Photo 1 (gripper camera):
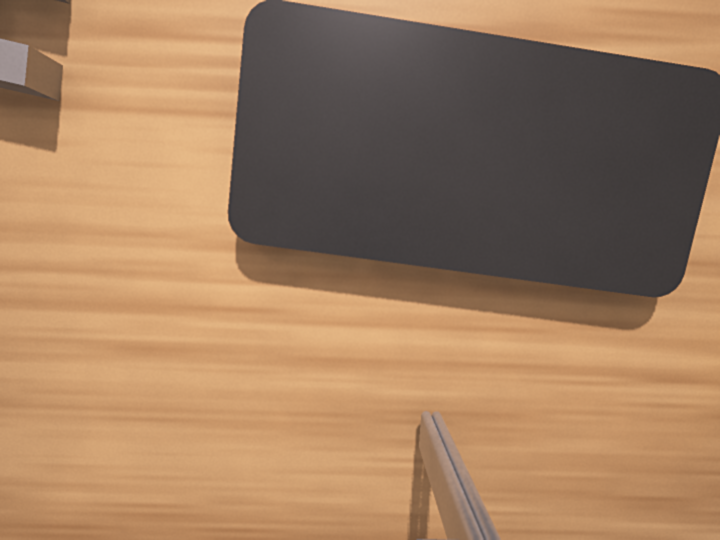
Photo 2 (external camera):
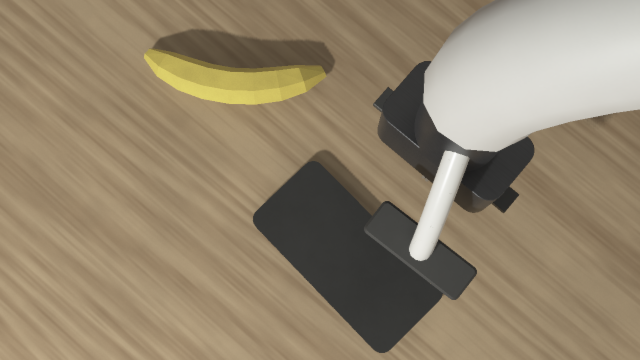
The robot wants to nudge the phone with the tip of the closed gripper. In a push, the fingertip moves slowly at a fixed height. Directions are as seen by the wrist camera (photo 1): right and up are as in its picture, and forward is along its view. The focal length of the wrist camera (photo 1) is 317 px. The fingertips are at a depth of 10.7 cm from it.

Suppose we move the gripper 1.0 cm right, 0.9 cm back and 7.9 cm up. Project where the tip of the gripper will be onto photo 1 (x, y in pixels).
(468, 189)

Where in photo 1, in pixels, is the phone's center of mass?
(471, 161)

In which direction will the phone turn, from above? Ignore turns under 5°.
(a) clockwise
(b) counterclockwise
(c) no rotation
c

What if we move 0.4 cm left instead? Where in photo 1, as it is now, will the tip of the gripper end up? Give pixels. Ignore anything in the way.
(417, 429)
